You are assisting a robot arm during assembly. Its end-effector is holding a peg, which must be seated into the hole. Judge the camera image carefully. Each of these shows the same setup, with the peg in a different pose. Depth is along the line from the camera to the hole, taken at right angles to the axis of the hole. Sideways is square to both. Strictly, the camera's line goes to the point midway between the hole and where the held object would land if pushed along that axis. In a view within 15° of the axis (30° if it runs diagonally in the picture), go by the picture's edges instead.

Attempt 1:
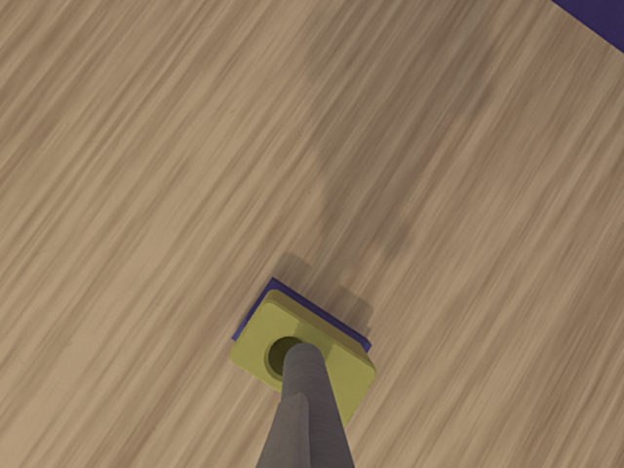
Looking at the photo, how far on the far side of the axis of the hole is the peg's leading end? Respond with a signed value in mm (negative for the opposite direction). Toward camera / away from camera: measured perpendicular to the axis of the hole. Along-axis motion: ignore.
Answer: +3
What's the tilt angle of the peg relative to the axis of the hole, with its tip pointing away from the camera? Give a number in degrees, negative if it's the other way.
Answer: +2
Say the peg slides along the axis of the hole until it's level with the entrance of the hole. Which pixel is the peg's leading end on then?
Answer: (303, 362)
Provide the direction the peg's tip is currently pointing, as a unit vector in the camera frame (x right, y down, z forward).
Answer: [-0.08, 0.07, 0.99]
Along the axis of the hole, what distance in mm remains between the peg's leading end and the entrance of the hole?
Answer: 1 mm

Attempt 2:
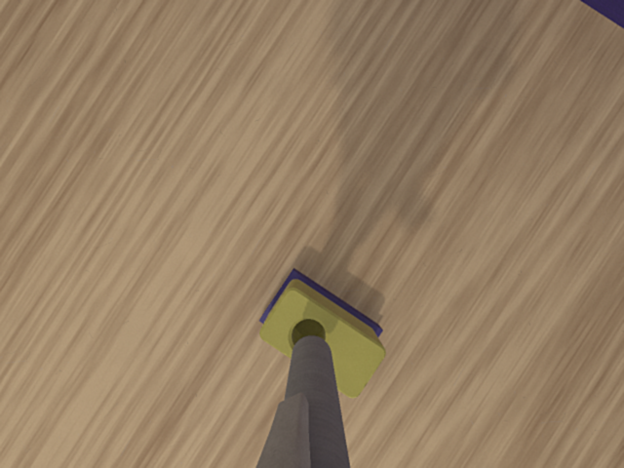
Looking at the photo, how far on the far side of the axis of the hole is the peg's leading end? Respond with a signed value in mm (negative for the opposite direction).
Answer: +1
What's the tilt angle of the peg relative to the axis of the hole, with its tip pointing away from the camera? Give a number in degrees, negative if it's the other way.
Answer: 0
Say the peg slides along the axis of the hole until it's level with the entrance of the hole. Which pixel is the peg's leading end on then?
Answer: (311, 338)
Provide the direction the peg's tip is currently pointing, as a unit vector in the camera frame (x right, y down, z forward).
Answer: [0.00, 0.00, 1.00]
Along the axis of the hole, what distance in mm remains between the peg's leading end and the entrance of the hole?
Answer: 22 mm

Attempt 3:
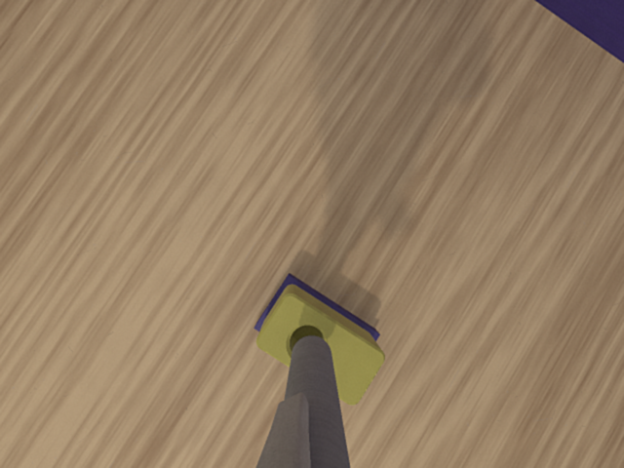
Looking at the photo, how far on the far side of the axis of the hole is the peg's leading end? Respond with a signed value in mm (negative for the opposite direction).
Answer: -1
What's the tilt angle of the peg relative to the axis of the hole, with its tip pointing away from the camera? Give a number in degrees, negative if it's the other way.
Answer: -1
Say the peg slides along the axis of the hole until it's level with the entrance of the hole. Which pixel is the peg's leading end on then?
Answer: (310, 341)
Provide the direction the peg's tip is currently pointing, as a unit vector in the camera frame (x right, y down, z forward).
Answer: [0.00, 0.00, 1.00]
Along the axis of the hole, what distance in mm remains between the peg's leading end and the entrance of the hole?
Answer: 18 mm

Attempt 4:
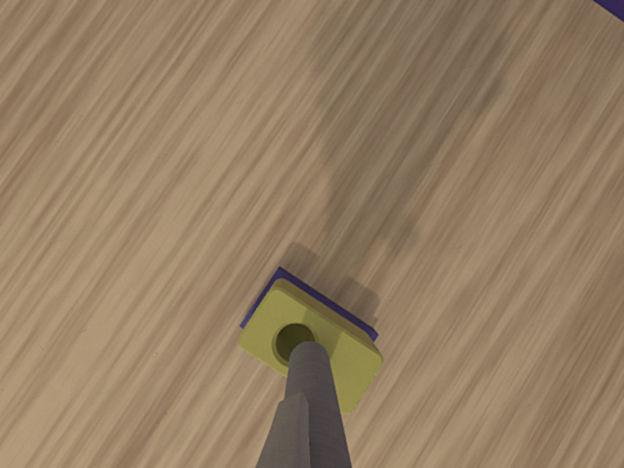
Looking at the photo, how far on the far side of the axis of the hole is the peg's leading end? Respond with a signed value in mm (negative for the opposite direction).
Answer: +9
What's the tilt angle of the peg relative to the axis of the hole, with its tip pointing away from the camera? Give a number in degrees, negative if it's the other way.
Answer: +2
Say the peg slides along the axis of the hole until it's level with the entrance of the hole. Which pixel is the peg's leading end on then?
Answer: (309, 360)
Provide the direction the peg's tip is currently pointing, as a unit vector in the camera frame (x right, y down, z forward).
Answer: [-0.03, 0.05, 1.00]
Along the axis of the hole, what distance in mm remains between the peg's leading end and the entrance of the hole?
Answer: 2 mm

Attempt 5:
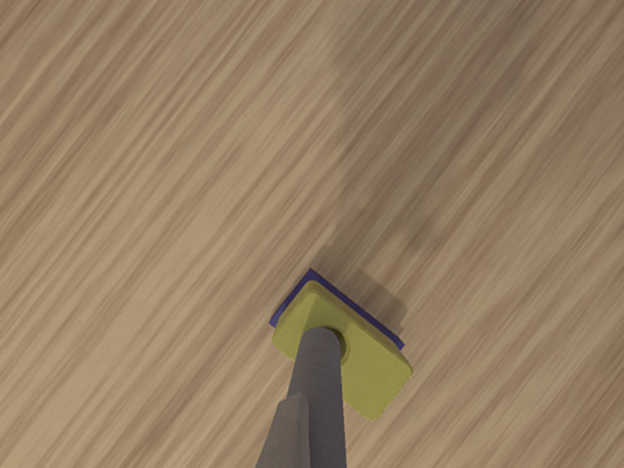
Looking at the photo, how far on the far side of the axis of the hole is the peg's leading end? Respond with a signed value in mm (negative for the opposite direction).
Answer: -3
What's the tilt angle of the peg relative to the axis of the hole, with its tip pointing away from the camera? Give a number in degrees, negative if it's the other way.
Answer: -5
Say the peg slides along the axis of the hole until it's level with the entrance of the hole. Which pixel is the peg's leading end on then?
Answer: (319, 342)
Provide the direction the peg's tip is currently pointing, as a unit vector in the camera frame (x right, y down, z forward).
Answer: [0.08, -0.09, 0.99]
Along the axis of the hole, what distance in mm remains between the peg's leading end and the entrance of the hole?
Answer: 4 mm

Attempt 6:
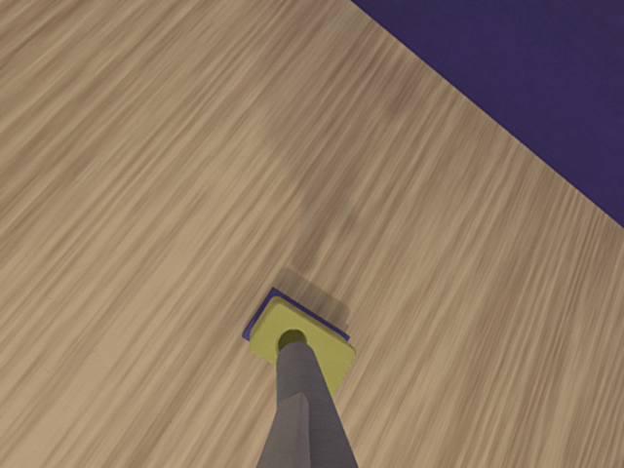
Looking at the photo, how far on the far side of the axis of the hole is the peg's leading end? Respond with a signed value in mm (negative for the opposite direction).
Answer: -9
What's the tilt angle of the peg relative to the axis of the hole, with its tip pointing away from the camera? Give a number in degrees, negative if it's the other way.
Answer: -1
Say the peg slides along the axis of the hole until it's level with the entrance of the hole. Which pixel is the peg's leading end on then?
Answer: (286, 335)
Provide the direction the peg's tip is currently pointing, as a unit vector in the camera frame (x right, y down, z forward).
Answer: [-0.15, 0.06, 0.99]
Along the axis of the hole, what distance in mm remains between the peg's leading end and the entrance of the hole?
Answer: 48 mm
